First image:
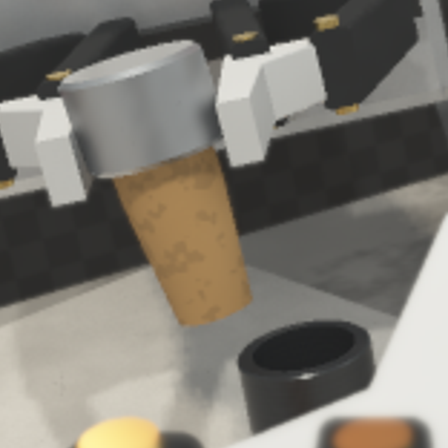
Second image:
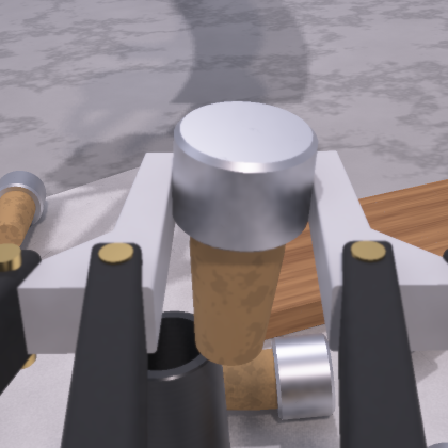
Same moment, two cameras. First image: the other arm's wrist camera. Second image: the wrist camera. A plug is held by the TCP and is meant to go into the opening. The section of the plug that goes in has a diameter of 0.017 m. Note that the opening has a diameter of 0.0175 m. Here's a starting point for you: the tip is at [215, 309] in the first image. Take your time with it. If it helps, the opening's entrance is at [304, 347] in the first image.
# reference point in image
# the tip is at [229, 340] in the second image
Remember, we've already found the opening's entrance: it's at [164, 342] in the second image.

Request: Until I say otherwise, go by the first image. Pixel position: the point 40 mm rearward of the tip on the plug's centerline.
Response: [139, 93]
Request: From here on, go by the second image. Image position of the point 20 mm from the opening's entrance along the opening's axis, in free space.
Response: [153, 258]
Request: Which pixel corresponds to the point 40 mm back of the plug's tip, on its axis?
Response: [244, 159]
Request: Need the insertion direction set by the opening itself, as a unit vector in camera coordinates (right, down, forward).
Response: [0.07, 0.93, 0.36]
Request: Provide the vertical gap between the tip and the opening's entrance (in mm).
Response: 6.1 mm
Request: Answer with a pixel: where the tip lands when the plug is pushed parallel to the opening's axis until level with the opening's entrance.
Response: [231, 366]
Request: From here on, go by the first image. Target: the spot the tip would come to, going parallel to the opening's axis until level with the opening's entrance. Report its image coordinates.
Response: [221, 341]
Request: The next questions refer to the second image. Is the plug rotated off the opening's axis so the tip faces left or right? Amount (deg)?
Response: left, 7°
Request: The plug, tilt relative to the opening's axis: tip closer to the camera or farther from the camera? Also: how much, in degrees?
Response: farther, 7°
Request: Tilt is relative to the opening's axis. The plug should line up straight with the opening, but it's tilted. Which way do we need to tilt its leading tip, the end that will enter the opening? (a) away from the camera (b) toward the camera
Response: b
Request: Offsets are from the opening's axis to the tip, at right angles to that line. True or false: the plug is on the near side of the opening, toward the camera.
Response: True
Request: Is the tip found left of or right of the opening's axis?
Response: right
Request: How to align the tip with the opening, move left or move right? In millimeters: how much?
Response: left, 12.8 mm
